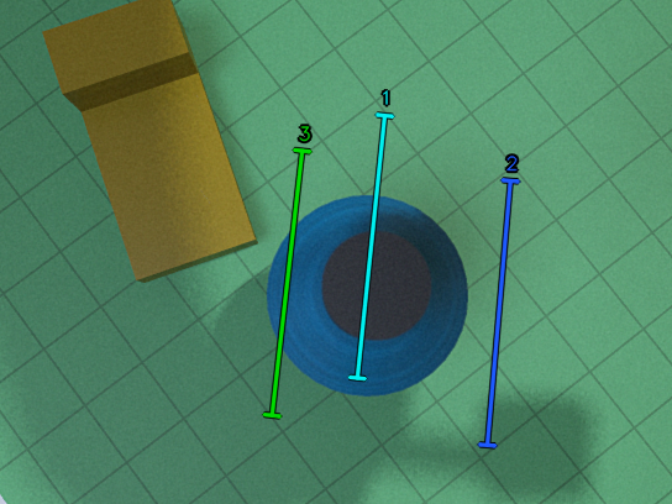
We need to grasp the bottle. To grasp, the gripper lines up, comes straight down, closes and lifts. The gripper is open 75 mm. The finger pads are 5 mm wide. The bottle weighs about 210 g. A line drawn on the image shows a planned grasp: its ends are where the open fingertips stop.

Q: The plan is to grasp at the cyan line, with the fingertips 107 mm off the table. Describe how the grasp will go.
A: It's held firmly, and lifts cleanly.
